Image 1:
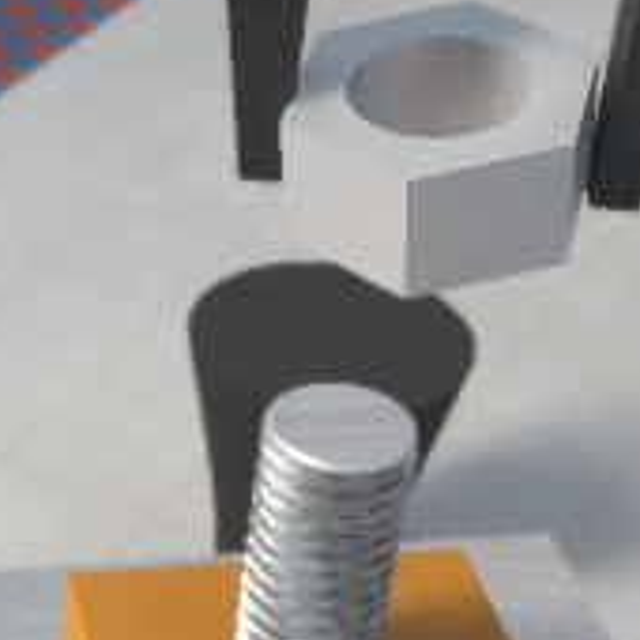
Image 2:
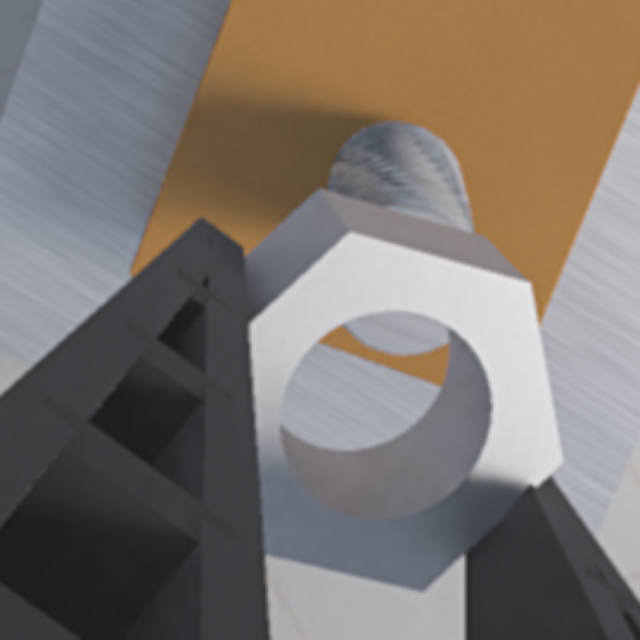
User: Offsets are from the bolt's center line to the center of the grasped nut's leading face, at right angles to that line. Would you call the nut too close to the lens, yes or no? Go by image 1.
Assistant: No

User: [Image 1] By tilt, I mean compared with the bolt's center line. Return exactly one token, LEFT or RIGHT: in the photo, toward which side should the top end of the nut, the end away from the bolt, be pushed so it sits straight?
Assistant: RIGHT

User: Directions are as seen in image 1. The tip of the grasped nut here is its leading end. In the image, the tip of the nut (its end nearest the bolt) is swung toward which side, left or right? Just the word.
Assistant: right

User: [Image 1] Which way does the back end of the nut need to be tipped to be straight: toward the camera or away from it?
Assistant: The back end needs to be tipped away from the camera.

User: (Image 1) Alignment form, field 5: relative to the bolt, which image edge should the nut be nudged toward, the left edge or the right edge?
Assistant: Left edge

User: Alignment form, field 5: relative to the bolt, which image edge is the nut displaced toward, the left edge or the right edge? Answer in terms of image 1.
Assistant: Right edge

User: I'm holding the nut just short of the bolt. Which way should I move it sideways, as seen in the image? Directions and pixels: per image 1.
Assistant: Left.
